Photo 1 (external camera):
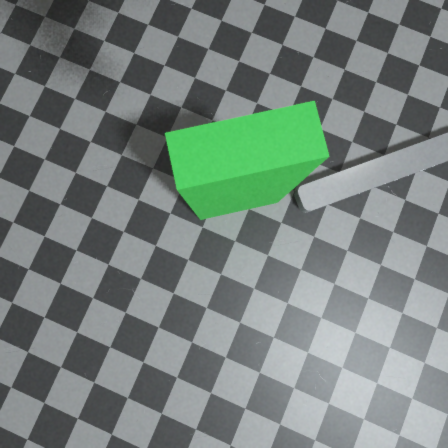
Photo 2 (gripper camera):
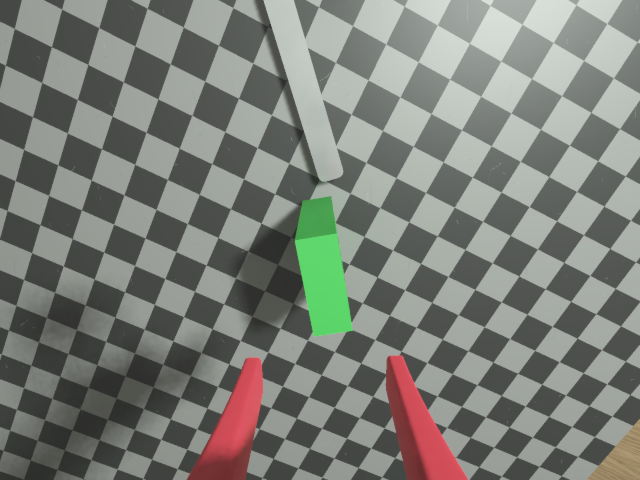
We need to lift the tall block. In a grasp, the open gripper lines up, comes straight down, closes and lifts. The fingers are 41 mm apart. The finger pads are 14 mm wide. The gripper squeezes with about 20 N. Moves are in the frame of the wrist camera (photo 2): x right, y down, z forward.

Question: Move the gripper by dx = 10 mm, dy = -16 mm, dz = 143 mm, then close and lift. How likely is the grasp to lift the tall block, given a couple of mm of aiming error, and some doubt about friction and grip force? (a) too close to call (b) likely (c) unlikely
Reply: a

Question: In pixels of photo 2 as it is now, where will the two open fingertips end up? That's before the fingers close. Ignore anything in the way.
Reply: [306, 282] and [366, 281]

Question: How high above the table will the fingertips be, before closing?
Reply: 81 mm

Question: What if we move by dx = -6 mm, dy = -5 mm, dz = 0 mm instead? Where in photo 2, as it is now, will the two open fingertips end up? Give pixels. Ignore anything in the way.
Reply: [243, 360] and [366, 359]

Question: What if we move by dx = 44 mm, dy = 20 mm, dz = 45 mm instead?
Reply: [376, 385] and [468, 384]

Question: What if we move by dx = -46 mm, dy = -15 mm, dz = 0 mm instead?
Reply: [122, 329] and [245, 327]

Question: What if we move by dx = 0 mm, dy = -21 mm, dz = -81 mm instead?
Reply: [176, 417] and [485, 412]

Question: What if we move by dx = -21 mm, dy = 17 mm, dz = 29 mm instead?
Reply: [221, 391] and [323, 390]

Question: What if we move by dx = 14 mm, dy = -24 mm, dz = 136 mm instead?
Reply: [312, 270] and [373, 269]

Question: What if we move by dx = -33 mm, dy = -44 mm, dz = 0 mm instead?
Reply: [163, 242] and [286, 240]
